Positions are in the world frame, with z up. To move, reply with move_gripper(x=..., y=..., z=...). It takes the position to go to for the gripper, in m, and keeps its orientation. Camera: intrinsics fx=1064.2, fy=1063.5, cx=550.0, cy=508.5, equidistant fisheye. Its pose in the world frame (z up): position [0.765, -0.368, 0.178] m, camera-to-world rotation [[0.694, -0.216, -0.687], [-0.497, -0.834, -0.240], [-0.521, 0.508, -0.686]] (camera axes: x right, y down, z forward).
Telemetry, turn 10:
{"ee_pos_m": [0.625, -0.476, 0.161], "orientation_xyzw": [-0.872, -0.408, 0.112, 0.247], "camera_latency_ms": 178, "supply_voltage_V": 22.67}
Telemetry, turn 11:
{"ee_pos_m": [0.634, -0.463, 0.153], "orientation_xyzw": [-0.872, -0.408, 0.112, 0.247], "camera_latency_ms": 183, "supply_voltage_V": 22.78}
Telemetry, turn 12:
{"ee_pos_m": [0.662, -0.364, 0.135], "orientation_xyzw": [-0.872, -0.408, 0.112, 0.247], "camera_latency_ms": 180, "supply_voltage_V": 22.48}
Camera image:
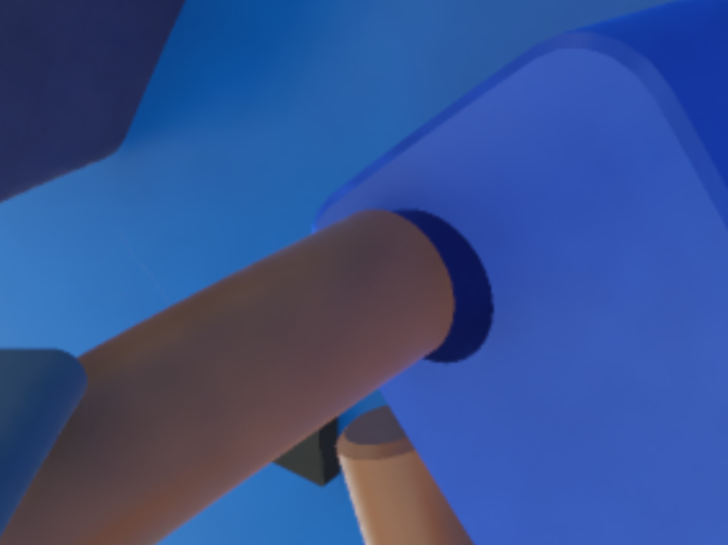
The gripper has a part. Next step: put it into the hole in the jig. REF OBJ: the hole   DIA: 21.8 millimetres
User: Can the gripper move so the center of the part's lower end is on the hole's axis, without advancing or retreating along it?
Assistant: move_gripper(x=0.665, y=-0.367, z=0.135)
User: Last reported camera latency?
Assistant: 180 ms
